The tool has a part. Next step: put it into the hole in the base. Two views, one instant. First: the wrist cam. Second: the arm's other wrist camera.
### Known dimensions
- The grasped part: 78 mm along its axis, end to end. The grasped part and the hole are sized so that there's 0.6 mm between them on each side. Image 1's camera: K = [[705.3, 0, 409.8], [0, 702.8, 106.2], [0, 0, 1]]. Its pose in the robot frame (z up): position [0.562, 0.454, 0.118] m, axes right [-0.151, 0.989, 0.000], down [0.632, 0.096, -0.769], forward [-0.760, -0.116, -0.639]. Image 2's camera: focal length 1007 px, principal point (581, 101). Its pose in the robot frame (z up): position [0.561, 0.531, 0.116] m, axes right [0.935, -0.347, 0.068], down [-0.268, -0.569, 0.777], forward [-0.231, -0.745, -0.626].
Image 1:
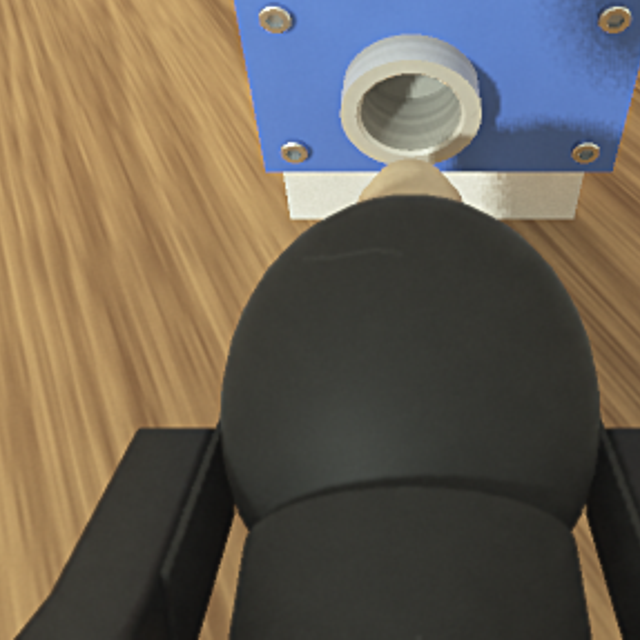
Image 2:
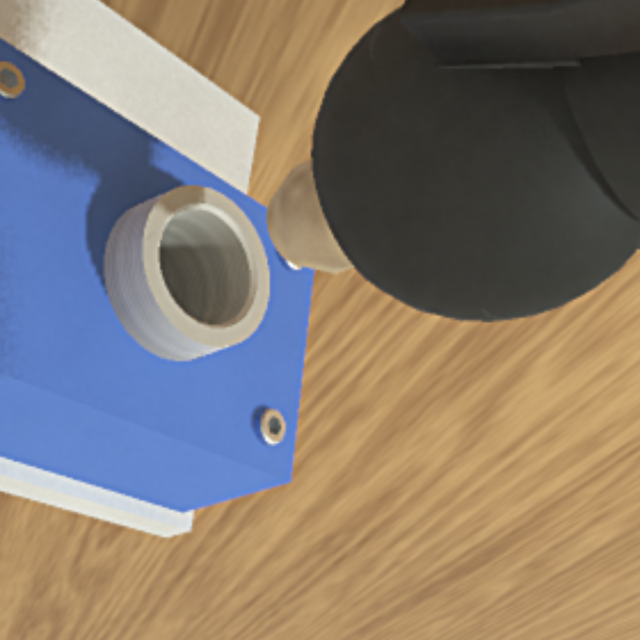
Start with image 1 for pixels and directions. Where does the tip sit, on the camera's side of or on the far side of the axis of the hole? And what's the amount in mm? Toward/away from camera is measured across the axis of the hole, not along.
0.5 mm to the far side
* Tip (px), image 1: (410, 184)
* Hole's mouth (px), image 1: (410, 116)
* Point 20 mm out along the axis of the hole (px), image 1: (411, 221)
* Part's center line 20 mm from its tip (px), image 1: (410, 315)
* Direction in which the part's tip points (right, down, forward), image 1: [0.00, -0.64, 0.77]
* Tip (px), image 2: (293, 228)
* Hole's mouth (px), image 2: (210, 264)
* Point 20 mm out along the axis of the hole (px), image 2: (339, 213)
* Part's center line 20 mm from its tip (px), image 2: (432, 173)
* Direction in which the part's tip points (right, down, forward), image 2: [-0.87, 0.35, 0.34]
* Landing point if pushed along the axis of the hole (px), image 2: (211, 260)
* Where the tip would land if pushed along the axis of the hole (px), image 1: (410, 119)
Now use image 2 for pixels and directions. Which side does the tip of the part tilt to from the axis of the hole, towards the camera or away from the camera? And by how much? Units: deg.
0.0 degrees
